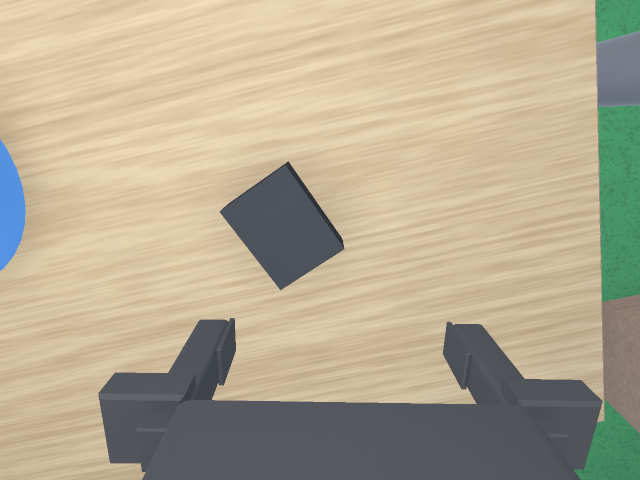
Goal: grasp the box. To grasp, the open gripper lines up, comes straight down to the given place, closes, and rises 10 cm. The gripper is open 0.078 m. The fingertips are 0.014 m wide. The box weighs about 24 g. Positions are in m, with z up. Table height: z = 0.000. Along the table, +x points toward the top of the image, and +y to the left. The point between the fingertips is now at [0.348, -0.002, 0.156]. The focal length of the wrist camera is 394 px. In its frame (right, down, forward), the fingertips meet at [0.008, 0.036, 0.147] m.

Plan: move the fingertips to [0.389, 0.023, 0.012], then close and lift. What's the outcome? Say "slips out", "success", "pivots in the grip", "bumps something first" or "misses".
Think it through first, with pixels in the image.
Open fingertips: [238, 172] and [350, 175]
Their height above the table: 0.012 m
Way in: clear.
The fingers overlap it by 0.014 m from their tips.
They meet a corner or a slope.
That's too steep for friction to hold.
Answer: slips out
